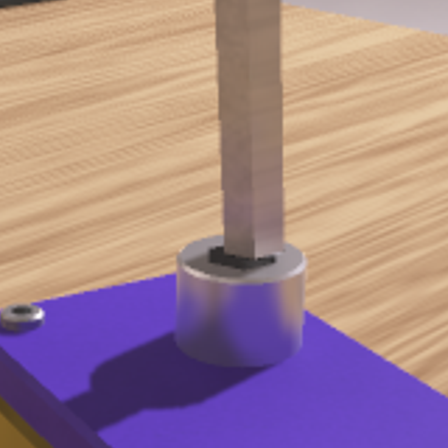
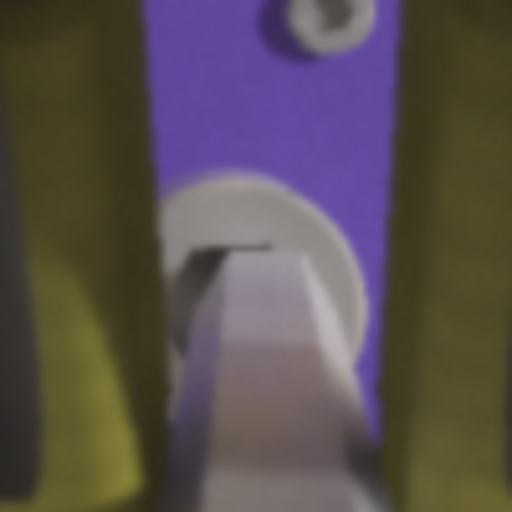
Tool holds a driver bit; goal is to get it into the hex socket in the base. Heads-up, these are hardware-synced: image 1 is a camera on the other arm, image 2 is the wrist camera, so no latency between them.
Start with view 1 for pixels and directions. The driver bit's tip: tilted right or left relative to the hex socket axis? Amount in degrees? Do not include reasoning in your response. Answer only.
3.7 degrees right
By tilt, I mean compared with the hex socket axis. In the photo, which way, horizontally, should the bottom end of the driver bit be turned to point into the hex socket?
Left
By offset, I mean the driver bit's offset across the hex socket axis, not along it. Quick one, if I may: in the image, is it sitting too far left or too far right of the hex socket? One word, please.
right
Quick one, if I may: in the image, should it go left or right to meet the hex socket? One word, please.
left
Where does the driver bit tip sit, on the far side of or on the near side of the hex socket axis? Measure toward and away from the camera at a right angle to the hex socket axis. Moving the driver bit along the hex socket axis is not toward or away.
far side
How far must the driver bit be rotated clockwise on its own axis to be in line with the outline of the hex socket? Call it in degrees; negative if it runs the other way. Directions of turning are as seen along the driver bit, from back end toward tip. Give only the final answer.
-1.8
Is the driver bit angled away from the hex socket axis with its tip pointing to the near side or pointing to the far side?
far side
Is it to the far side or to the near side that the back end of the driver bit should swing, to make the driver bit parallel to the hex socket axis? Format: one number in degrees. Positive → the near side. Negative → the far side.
-2.5
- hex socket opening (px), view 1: [241, 255]
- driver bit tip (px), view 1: [254, 249]
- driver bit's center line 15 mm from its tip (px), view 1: [250, 109]
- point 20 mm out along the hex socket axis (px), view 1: [249, 62]
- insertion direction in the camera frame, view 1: [-0.01, 0.85, 0.53]
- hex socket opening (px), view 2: [233, 313]
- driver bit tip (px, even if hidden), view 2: [265, 310]
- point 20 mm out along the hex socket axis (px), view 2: [266, 373]
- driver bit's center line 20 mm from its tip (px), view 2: [268, 371]
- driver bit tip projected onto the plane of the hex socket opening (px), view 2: [264, 309]
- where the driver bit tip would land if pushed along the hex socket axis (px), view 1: [253, 252]
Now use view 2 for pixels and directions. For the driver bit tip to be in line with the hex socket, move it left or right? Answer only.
left
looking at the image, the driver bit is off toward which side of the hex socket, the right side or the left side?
the right side
